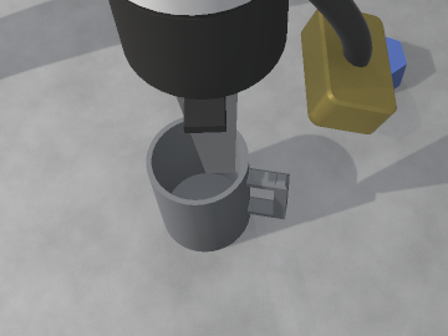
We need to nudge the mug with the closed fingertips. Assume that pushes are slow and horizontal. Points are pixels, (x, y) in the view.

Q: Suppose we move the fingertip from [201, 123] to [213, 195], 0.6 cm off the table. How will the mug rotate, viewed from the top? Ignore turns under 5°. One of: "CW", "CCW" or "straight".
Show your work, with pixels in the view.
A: In the view, it goes mostly down.
The center of mass is at [211, 191]. Projected to the push's height, it's at [214, 208].
The push's line passes through the center of mass.
Pushing down, through the center of mass, slides it with almost no turn.
Answer: straight
